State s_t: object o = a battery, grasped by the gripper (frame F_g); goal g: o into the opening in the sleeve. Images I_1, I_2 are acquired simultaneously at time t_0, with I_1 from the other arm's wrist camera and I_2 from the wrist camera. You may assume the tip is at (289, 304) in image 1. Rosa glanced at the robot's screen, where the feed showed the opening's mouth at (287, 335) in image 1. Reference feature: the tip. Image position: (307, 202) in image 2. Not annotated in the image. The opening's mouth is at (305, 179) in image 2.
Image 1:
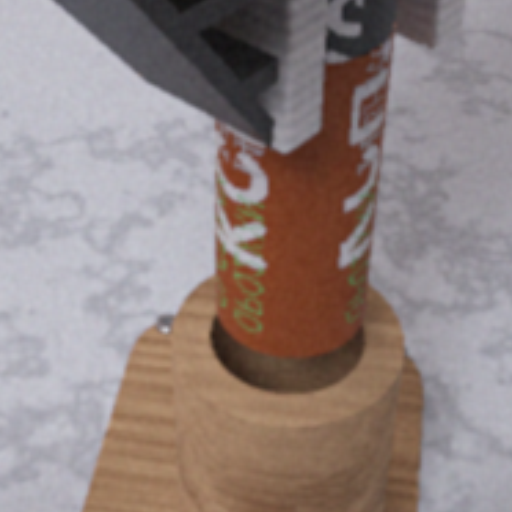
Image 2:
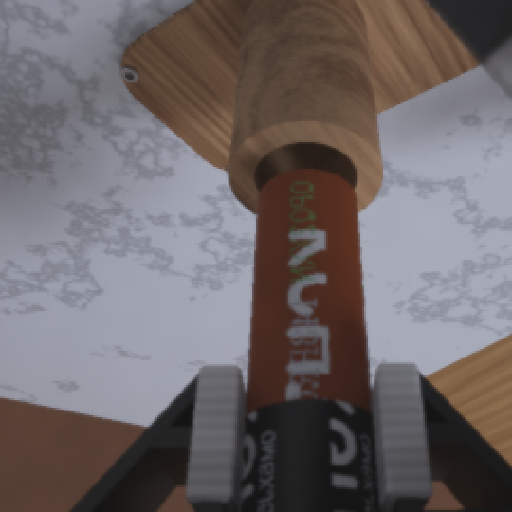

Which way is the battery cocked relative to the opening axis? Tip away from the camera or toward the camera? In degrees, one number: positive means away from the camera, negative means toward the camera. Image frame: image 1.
0
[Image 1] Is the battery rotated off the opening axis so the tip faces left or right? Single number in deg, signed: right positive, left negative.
0
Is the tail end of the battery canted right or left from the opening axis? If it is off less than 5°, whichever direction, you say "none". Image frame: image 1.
none
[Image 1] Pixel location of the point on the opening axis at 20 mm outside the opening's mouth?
(292, 216)
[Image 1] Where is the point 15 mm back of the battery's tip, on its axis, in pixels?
(294, 213)
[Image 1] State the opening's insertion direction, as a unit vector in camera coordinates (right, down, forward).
[0.04, 0.78, 0.63]
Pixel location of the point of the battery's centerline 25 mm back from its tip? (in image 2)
(308, 321)
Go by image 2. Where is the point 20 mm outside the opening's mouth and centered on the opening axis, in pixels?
(306, 266)
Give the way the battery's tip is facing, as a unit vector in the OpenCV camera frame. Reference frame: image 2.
[-0.02, -0.80, 0.60]
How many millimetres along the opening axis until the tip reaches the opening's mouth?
6.0 mm
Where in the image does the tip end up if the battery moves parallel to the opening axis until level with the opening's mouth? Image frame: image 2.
(307, 178)
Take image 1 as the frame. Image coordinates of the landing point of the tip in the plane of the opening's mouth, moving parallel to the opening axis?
(288, 338)
